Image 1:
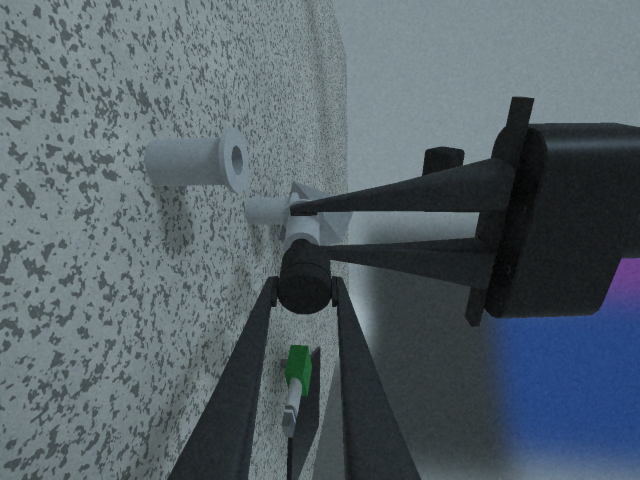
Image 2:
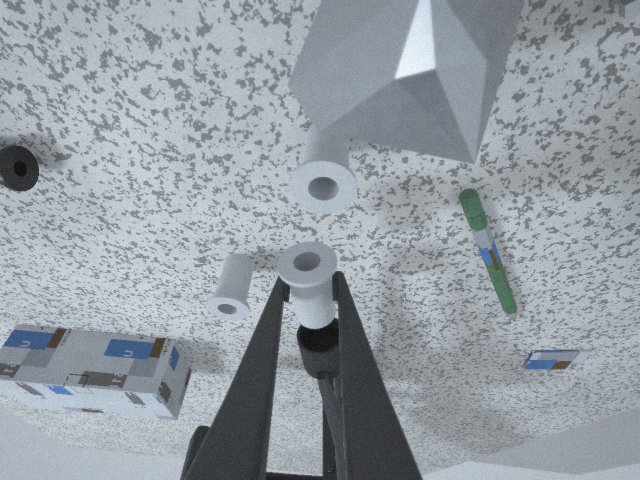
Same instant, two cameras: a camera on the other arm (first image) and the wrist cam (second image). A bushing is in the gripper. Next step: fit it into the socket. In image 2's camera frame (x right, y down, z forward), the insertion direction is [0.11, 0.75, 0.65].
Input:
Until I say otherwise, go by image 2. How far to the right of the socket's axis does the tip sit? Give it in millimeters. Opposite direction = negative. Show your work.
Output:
Tip at (316, 312), socket at (320, 332)
Gap along the axis ≈ 12.2 mm
Pushed straight in, it lands at (319, 328)
Its miss has a component of 0.3 px left
Scale that way ≈ 2.09 px/mm
Offset = 0.3 / 2.09 = 0.1 mm
=> -0.1
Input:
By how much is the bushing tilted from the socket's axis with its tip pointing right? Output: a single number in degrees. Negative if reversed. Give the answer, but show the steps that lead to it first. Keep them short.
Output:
Tip at (316, 312)
30 mm back along its center line: (307, 266)
If it were straight, that would be at (307, 266)
The difference has a component of 0.1 px right
At about 2.47 px/mm, that's 0.1 / 2.47 = 0.0 mm
Its tail end leans asin(0.0 / 30) = 0° that way
=> 0
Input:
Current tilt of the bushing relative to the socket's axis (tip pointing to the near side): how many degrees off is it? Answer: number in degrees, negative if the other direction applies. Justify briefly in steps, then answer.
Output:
If it were straight, the bushing would be seen about 38° from end-on
It's seen about 39° from end-on
Its tail end leans 39 - 38 = 1° to the far side, so its tip points to the near side
=> 1
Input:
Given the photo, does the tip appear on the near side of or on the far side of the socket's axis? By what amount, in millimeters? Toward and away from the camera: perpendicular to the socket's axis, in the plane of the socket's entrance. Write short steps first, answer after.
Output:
Image 2: tip at (316, 312), socket at (320, 332)
Image 1: tip at (301, 247), socket at (306, 262)
Let g be the gap along the axis, d the offset away from image 2's camera, and s the offset to the right in image 2
s ≈ -0.2 mm
In image 2 it looks 9.4 mm out along the axis: 0.58 g + 0.82 d = 9.4
In image 1 it looks -2.8 mm across the axis (right is positive): -1.0 d - 0.09 s = -2.8
Solving: g = 12.2 mm, d = 2.8 mm
=> Far side, 2.8 mm
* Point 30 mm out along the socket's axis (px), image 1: (308, 231)
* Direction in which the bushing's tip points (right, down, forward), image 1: [0.00, 0.51, -0.86]
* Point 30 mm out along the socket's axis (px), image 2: (312, 291)
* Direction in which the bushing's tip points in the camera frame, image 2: [0.11, 0.76, 0.64]
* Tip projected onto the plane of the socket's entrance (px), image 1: (300, 261)
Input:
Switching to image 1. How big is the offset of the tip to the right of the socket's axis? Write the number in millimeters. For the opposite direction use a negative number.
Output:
-2.8
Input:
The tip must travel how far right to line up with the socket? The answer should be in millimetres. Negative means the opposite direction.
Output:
2.8
